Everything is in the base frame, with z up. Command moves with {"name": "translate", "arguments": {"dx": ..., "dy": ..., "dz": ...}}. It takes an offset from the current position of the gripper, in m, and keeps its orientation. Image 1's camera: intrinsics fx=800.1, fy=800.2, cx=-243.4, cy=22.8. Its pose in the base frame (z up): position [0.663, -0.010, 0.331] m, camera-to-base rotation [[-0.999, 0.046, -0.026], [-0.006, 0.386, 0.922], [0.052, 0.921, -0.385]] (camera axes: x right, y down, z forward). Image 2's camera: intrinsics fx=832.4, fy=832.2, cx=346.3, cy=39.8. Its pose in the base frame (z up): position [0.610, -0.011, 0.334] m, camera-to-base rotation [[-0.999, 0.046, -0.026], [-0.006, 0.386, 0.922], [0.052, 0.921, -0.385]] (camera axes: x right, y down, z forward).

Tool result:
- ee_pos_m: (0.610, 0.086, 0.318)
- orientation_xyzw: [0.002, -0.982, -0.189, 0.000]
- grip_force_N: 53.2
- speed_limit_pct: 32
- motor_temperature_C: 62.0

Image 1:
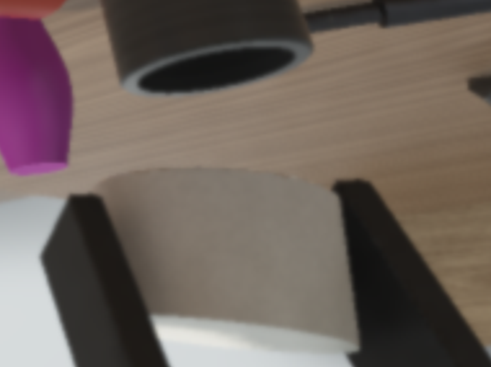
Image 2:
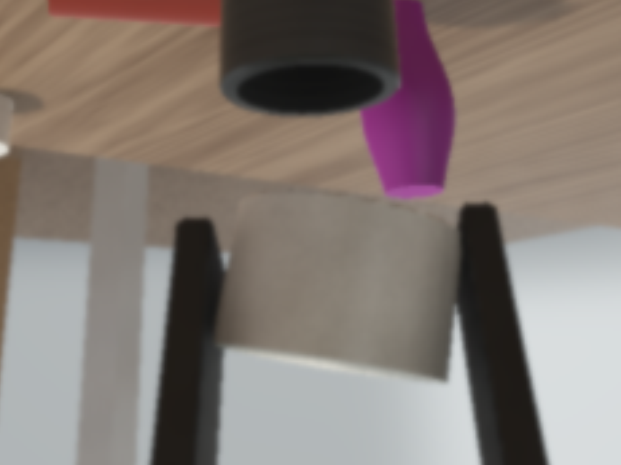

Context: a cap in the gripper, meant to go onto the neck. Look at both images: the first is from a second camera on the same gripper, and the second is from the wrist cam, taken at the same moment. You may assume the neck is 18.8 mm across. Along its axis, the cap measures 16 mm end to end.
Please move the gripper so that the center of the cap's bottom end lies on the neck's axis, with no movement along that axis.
{"name": "translate", "arguments": {"dx": 0.004, "dy": -0.014, "dz": 0.000}}

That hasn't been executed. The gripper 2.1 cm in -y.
{"name": "translate", "arguments": {"dx": 0.000, "dy": -0.021, "dz": 0.000}}

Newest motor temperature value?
62.0 C
